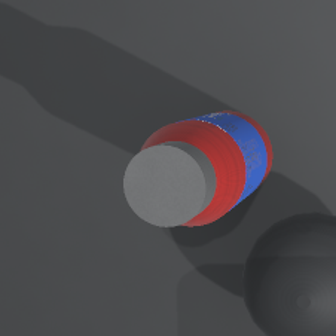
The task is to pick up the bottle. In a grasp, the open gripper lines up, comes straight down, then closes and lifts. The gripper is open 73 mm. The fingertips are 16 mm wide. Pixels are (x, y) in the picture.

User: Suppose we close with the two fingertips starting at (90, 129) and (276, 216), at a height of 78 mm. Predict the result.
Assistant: It's held firmly, and lifts cleanly.
